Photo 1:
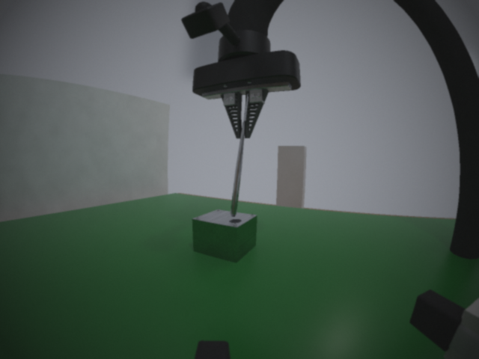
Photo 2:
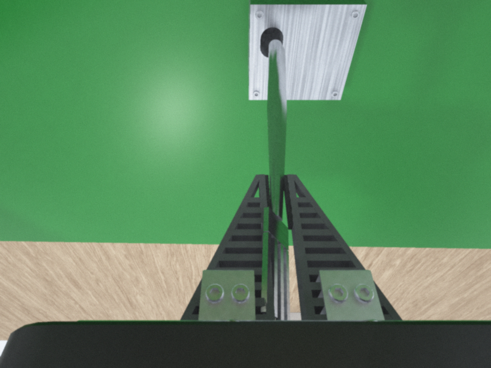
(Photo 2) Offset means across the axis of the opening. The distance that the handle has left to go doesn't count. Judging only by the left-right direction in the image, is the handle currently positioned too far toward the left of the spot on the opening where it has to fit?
No
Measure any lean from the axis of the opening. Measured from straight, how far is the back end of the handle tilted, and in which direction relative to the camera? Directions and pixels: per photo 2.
4°, away from the camera
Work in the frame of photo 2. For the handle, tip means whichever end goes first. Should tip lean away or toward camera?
away
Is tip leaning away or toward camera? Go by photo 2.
toward
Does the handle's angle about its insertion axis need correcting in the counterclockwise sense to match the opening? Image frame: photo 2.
No.
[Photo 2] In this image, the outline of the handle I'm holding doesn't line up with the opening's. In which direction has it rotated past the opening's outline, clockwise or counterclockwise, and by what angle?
Counterclockwise, 30°.
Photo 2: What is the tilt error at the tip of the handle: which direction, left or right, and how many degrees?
Right, 5°
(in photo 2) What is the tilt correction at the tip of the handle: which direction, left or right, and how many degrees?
Left, 5°
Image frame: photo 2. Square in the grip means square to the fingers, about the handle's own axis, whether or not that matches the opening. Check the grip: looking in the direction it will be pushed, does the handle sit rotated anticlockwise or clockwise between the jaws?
It sits rotated anticlockwise between the jaws.
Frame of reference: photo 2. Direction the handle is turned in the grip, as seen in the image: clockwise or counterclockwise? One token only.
counterclockwise
